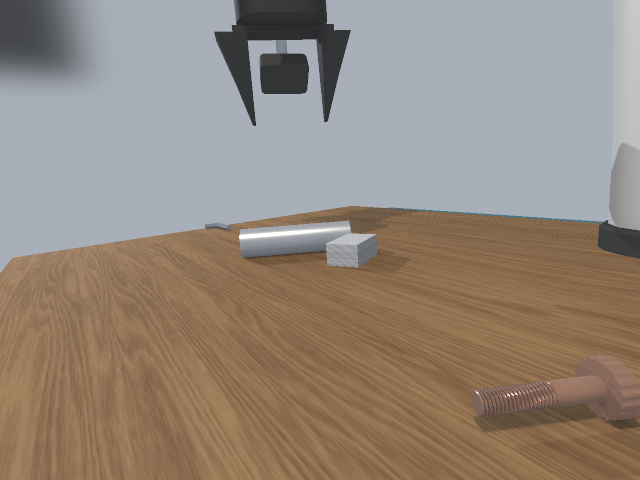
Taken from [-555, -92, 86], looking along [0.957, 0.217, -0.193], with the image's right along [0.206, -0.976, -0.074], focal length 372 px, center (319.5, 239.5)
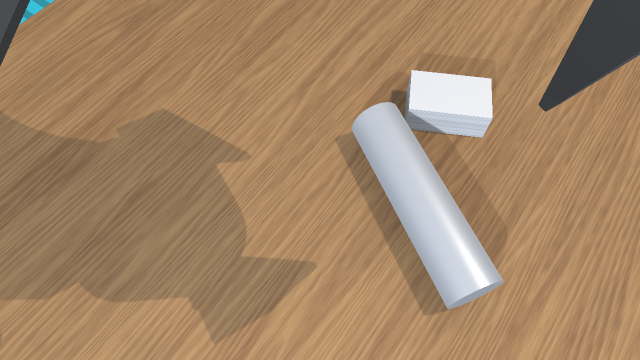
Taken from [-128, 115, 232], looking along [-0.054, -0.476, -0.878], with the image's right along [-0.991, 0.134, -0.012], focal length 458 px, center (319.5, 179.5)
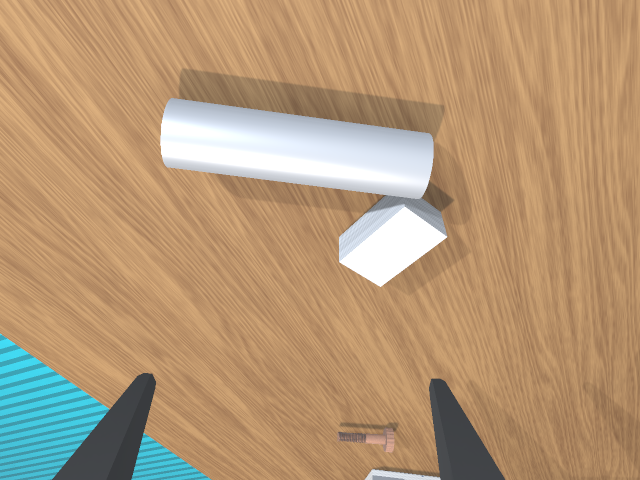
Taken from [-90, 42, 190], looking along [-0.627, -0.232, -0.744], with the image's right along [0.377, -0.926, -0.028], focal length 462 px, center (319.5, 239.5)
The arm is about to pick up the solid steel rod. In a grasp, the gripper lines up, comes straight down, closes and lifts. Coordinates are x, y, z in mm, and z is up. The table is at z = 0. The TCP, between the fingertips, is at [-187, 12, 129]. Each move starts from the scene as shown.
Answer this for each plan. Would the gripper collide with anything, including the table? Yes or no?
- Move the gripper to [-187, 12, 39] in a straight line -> No
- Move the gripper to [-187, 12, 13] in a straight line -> Yes
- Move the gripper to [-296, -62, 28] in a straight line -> No
